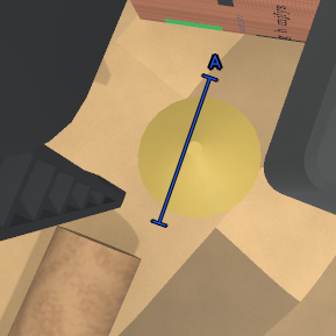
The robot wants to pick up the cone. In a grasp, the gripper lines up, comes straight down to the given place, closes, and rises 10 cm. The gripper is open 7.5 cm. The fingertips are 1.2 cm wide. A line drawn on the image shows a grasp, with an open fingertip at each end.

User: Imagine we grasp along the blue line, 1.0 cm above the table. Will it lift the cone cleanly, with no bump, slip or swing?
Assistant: No.
